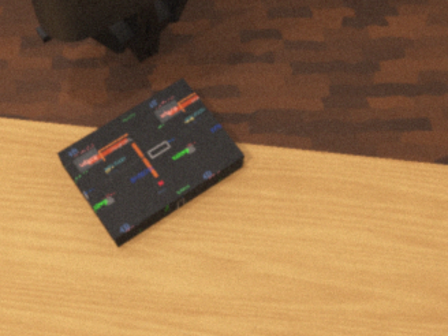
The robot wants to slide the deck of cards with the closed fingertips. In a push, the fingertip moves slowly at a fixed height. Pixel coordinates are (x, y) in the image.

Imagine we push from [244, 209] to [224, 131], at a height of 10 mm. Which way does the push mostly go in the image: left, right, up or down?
up

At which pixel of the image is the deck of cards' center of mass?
[151, 160]

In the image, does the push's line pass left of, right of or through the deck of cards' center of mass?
Right of it

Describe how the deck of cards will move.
It slides, and turns counterclockwise by about 30° (seen from above).
